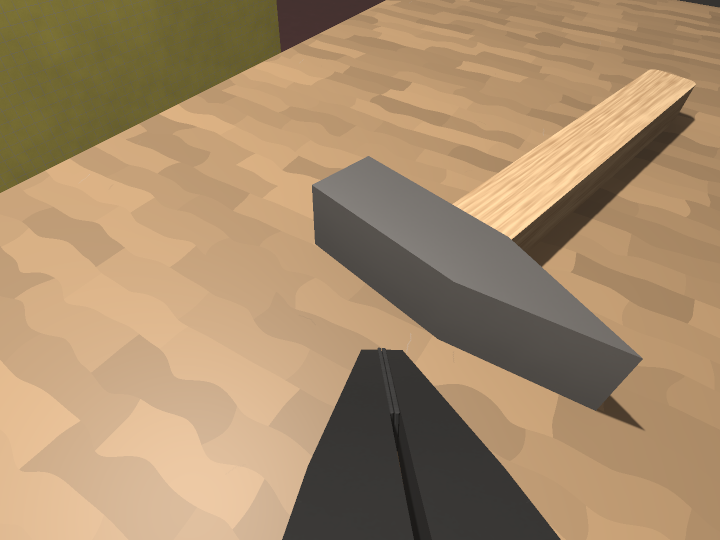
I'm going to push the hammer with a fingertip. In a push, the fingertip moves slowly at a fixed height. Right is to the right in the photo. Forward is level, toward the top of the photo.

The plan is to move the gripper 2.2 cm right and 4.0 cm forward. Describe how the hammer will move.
It slides along with almost no turn.
